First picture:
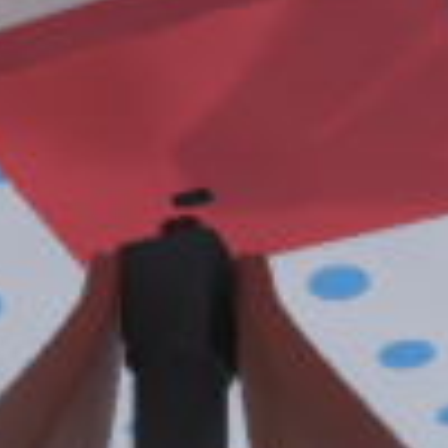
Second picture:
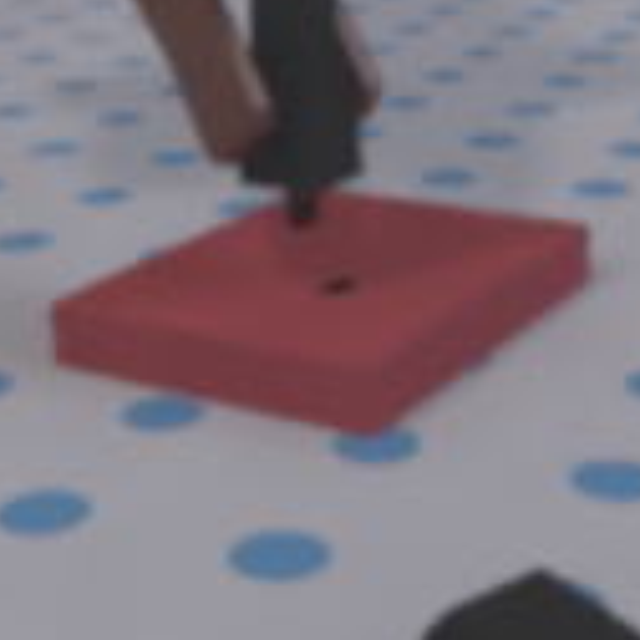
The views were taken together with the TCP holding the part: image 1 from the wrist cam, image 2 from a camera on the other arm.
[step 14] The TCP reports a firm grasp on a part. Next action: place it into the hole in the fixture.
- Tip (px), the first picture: (180, 223)
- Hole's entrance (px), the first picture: (191, 198)
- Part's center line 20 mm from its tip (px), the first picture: (180, 356)
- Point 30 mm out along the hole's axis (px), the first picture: (193, 391)
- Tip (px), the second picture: (303, 223)
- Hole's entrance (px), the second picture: (337, 287)
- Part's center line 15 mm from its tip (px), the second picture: (298, 112)
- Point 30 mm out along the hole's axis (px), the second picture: (326, 63)
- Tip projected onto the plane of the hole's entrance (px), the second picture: (306, 280)
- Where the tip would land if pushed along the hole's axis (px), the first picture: (180, 176)
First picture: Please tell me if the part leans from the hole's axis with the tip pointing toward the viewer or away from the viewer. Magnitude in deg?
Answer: 0 degrees
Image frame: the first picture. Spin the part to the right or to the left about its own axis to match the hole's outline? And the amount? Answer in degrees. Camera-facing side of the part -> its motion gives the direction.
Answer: Can't tell exactly from this view: somewhere between 13 degrees left and 29 degrees right. I'd look again from closer, or from another side.
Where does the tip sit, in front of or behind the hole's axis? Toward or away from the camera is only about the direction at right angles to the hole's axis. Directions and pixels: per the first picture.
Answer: In front
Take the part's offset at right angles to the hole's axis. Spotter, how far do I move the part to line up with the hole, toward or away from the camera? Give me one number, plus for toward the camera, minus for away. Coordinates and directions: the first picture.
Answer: -4.9 mm
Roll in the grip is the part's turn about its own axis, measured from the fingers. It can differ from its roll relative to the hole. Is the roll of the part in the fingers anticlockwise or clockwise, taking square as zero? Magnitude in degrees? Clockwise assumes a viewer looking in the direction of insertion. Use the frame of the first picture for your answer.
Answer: Can't tell exactly from this view: probably between 15 degrees clockwise and 27 degrees anticlockwise. A closer look or another angle would help.
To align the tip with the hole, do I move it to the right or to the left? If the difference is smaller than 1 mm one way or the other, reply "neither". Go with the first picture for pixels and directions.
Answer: Right
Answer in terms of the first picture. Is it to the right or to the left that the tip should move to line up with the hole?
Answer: Right
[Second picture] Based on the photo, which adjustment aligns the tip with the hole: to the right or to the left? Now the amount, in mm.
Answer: 4.1 mm right
